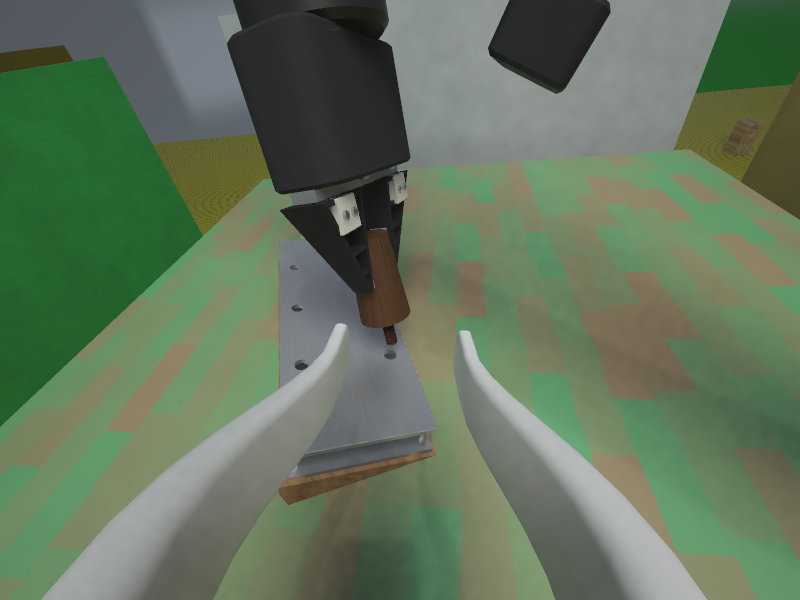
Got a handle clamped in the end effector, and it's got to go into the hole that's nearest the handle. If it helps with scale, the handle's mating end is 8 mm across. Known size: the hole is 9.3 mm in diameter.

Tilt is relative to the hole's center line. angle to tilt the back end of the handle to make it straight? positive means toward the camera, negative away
+10°
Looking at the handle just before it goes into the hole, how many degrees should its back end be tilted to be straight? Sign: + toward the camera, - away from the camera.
+10°
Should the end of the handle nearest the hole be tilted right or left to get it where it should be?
left
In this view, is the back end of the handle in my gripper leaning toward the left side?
Yes
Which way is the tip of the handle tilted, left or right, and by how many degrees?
Right, 19 degrees
